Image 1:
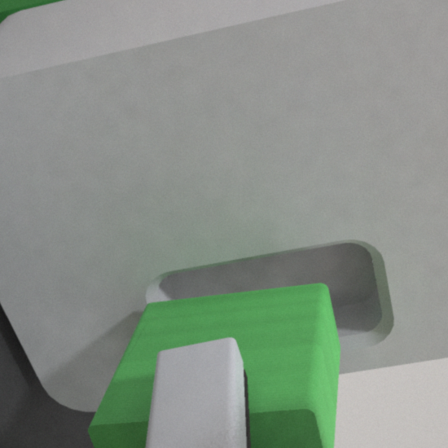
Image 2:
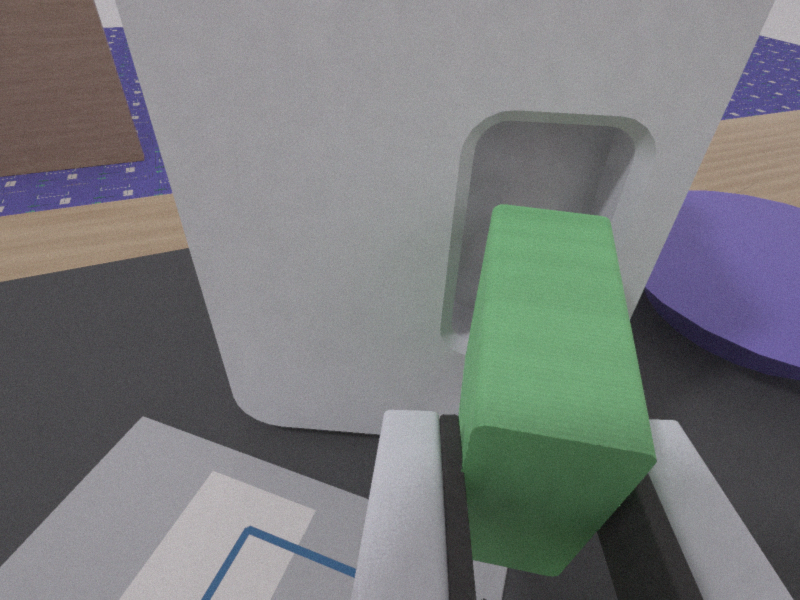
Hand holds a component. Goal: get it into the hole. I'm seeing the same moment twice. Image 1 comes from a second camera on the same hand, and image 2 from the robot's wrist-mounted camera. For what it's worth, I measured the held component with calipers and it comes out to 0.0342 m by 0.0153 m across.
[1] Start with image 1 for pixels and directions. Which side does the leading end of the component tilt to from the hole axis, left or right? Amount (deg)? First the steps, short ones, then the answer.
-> Leading end at (242, 328)
10 mm back along its center line: (233, 361)
If it were straight, that would be at (240, 365)
The difference has a component of 7.1 px left
At about 5.79 px/mm, that's 7.1 / 5.79 = 1.2 mm
Its tail end leans asin(1.2 / 10) = 7° that way, so its leading end points right
Answer: 7° right
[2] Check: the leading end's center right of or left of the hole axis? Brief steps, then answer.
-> Leading end at (242, 328), hole at (270, 310)
Gap along the axis ≈ 4.0 mm
Pushed straight in, it lands at (242, 314)
Its miss has a component of 27.6 px left
Scale that way ≈ 5.33 px/mm
Offset = 27.6 / 5.33 = 5.2 mm
Answer: left
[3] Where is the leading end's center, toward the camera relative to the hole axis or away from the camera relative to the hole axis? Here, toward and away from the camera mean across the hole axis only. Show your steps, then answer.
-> Image 1: leading end at (242, 328), hole at (270, 310)
Image 2: leading end at (526, 301), hole at (531, 259)
Let g be the gap along the axis, d the offset away from image 1's camera, and s the offset to the right in image 1
s ≈ -5.2 mm
In image 1 it looks 3.2 mm out along the axis: 0.63 g + 0.78 d + 0.02 s = 3.2
In image 2 it looks -2.2 mm across the axis (right is positive): 0.81 d + 0.58 s = -2.2
Solving: g = 4.0 mm, d = 1.0 mm
Answer: away
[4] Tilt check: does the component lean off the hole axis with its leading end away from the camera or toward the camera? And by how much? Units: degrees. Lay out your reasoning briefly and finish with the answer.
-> If it were straight, the component would be seen about 40° from end-on
It's seen about 36° from end-on
Its tail end leans 40 - 36 = 4° toward the camera, so its leading end points away from the camera
Answer: 4° away
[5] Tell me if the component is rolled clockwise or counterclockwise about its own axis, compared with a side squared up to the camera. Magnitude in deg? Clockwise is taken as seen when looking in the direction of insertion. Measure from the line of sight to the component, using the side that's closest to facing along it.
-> 25° counterclockwise
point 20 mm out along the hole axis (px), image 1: (270, 386)
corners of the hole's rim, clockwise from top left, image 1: (150, 284), (369, 244), (386, 336), (182, 369)
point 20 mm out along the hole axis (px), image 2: (553, 352)
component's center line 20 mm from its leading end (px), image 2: (525, 412)
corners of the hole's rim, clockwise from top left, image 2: (479, 124), (649, 134), (568, 355), (449, 346)
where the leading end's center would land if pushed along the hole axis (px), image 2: (522, 285)
